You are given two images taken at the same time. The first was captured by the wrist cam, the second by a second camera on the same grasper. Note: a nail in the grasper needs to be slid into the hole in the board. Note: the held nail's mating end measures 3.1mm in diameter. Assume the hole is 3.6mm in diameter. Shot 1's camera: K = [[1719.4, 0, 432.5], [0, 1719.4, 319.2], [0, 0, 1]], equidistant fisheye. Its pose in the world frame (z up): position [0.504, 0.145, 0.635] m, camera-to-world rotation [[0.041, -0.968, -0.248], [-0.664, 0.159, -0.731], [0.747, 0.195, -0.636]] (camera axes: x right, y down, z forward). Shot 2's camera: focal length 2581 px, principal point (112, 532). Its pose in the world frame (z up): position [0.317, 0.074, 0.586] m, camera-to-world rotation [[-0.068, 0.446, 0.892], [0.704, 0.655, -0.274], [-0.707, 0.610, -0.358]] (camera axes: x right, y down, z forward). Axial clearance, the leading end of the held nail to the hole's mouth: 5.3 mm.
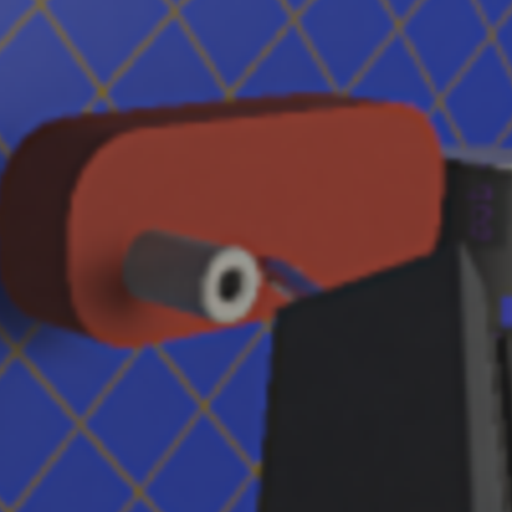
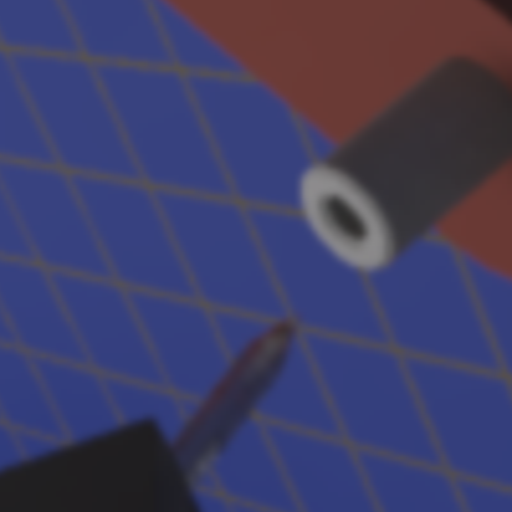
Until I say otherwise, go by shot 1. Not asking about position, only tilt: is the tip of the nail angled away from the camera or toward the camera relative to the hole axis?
Away

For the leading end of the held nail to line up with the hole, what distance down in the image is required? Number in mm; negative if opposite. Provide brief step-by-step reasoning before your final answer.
Tip at (256, 256), hole at (232, 286)
Gap along the axis ≈ 5.3 mm
Pushed straight in, it lands at (222, 248)
Its miss has a component of 34.5 px up in the image
Scale that way ≈ 9.34 px/mm
Offset = 34.5 / 9.34 = 3.7 mm
Answer: 3.7

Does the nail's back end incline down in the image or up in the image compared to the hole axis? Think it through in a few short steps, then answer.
Tip at (256, 256)
10 mm back along its center line: (304, 292)
If it were straight, that would be at (323, 273)
The difference has a component of 22.5 px down in the image
At about 9.98 px/mm, that's 22.5 / 9.98 = 2.3 mm
Its back end leans asin(2.3 / 10) = 13° that way, so its tip points up in the image
Answer: Down

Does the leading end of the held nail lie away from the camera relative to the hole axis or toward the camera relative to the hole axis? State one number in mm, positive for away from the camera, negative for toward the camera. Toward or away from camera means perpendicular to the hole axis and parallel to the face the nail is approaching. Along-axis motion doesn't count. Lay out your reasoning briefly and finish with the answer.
Shot 1: tip at (256, 256), hole at (232, 286)
Shot 2: tip at (296, 316), hole at (343, 222)
Let g be the gap along the axis, d the offset away from shot 1's camera, and s the offset downward in shot 1
s ≈ -3.7 mm
In shot 1 it looks 1.6 mm out along the axis: 0.69 g + 0.72 d + 0.01 s = 1.6
In shot 2 it looks 2.8 mm across the axis (down is positive): -1.0 d - 0.01 s = 2.8
Solving: g = 5.3 mm, d = -2.8 mm
Answer: -2.8
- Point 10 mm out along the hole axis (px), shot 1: (296, 304)
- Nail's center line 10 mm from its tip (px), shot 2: (224, 410)
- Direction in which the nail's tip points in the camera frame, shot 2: [0.51, -0.66, 0.55]
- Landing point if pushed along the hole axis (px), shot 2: (349, 271)

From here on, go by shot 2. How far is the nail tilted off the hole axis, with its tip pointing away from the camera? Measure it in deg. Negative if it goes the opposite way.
13
